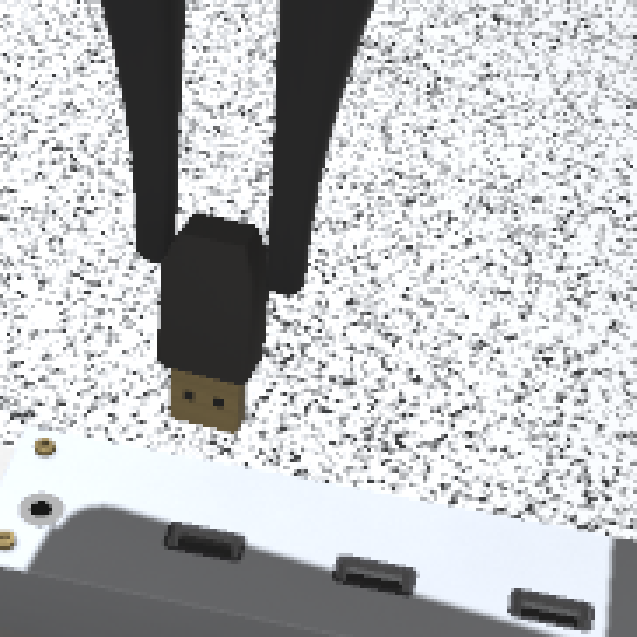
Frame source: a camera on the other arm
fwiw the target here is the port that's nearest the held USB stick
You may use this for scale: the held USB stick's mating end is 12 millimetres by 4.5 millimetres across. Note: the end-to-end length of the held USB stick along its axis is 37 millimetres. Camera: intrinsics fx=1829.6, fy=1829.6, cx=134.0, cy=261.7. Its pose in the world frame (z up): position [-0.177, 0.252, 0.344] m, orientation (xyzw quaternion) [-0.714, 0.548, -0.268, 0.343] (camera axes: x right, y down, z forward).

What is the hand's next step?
Tilt the held USB stick's tail end 7° toward the viewer, pivoting on its lower end. Roll it 7° anticlockwise, as seen from its tail end. Move the held USB stick 0.001 m to the right. Then push it straight in.
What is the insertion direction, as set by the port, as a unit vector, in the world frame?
[0.00, 0.00, -1.00]
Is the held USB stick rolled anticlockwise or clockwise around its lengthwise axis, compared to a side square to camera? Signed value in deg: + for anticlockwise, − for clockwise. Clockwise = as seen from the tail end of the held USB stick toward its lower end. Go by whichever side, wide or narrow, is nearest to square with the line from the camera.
-17
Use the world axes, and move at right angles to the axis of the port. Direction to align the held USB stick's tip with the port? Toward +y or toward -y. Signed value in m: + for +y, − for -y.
-0.001
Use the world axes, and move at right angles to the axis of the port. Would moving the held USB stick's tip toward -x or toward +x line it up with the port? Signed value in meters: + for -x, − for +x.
0.000
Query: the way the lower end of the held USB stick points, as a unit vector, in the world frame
[-0.12, 0.00, -0.99]
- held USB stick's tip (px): (206, 419)
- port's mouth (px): (205, 541)
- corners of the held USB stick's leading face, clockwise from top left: (177, 403), (244, 420), (236, 435), (168, 418)
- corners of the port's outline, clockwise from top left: (174, 524), (243, 538), (237, 558), (167, 544)
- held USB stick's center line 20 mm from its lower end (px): (213, 319)
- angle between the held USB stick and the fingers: 7°
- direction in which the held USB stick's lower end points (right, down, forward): [-0.03, 0.85, 0.52]
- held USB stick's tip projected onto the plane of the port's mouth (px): (201, 539)
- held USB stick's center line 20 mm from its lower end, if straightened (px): (210, 328)
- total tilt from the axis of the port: 7°
